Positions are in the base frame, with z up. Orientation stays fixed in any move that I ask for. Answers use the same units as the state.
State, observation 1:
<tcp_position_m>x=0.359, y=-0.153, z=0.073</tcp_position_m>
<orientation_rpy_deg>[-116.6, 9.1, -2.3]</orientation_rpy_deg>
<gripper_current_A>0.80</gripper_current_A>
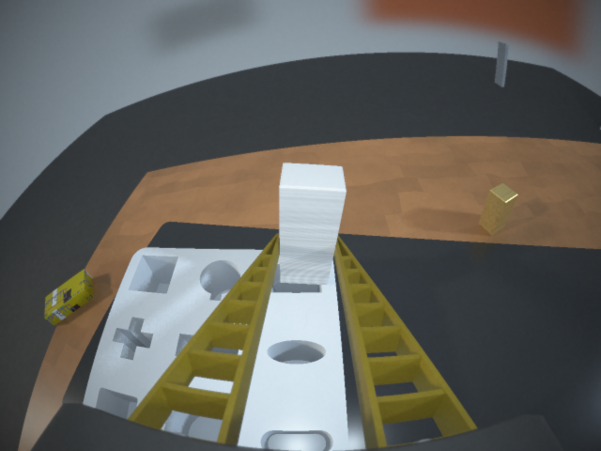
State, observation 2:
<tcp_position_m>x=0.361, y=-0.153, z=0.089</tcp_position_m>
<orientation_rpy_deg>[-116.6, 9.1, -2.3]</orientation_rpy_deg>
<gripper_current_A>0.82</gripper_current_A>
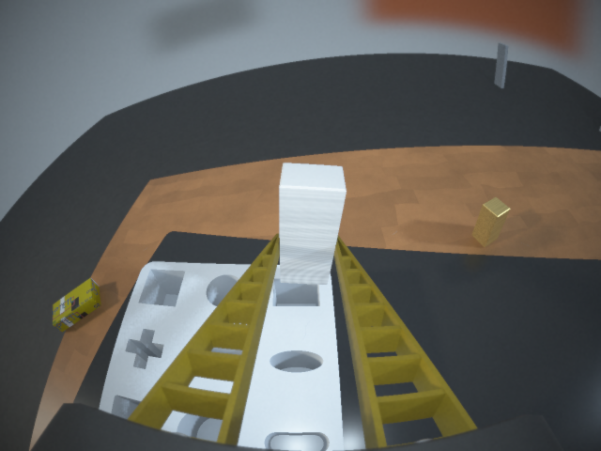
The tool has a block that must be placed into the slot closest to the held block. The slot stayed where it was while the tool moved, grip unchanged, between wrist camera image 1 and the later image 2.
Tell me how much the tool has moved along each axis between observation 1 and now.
x=0.002, y=0.000, z=0.016
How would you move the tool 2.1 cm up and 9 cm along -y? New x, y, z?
x=0.361, y=-0.243, z=0.110
